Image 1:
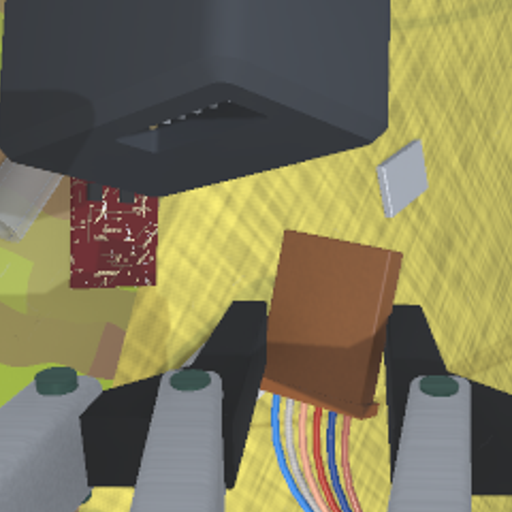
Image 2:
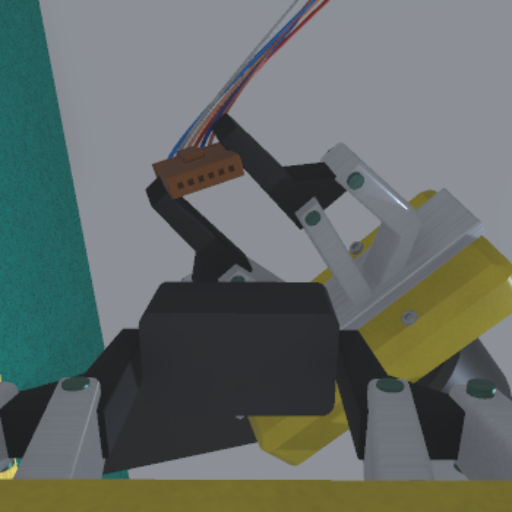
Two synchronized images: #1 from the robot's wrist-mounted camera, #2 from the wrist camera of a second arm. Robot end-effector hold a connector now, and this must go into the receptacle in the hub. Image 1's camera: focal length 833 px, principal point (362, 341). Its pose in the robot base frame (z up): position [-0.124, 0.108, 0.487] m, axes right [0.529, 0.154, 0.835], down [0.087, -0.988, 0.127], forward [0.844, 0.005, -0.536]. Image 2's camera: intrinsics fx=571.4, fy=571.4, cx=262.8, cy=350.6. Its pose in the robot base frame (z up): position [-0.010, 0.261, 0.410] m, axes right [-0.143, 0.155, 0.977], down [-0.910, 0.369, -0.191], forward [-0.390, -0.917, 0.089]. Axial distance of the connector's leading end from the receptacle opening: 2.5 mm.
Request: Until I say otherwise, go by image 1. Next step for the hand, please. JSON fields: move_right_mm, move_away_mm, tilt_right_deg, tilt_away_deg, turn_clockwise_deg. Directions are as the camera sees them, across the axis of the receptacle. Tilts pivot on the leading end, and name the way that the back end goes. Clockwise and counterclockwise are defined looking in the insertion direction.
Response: {"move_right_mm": -18.9, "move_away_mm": -38.3, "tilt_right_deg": 9, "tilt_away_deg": -13, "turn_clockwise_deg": -16}
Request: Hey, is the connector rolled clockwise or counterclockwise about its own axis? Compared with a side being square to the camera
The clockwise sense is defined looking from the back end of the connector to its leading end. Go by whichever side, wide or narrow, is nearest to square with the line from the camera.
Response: Counterclockwise
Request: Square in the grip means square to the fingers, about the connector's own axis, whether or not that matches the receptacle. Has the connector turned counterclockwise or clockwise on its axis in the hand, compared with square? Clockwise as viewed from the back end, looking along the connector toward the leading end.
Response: Counterclockwise
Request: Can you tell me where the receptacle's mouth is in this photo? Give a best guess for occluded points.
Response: (187, 129)
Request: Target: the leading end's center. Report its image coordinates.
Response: (343, 240)
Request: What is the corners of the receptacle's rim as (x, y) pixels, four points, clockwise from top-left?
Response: (112, 140), (227, 100), (271, 117), (155, 153)
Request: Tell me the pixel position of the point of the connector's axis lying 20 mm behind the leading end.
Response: (317, 371)
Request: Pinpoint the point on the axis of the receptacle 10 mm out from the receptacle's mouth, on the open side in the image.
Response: (183, 227)
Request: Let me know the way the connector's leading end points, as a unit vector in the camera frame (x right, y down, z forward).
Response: [0.20, -0.97, -0.12]
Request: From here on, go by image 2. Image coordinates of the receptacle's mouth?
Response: (268, 341)
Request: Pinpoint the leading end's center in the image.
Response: (206, 177)
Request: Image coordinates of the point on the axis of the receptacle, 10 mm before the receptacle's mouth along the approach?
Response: (268, 327)
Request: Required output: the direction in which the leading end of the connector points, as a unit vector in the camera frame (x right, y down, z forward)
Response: [0.26, 0.42, -0.87]
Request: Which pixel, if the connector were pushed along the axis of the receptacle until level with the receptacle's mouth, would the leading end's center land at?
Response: (205, 178)
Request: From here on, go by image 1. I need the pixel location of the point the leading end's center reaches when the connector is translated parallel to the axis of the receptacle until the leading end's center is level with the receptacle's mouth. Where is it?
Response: (343, 223)
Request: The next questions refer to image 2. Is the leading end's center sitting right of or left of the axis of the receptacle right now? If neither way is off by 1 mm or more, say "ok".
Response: Left
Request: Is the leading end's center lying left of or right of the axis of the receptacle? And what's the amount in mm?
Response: Left, 15 mm
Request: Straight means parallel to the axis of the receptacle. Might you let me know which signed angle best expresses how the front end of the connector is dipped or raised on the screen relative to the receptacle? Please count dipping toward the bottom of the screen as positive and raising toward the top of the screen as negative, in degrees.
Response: +2°
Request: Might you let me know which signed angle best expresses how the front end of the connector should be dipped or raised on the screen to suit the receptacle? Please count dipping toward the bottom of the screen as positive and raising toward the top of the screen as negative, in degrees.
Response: -2°
